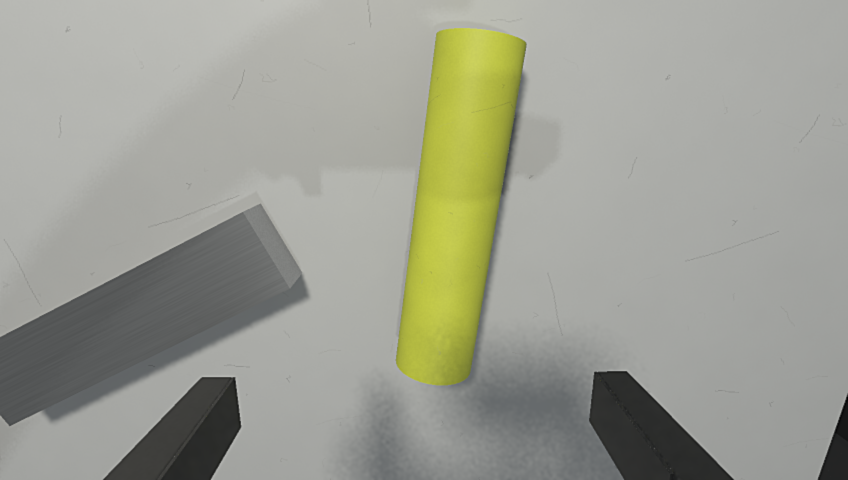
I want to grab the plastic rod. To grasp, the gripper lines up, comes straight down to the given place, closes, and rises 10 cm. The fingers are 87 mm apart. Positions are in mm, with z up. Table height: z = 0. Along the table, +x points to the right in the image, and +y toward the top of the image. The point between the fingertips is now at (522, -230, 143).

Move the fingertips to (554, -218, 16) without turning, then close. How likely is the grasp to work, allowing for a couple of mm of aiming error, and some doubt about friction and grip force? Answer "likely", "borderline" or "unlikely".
likely

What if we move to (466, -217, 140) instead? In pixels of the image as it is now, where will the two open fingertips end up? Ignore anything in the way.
(3, 351) and (365, 346)

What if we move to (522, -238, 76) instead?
(306, 319) and (523, 316)

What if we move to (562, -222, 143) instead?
(402, 373) and (755, 368)

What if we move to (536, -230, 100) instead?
(329, 325) and (582, 322)

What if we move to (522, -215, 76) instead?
(302, 264) and (526, 262)

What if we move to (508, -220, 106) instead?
(235, 307) and (505, 303)
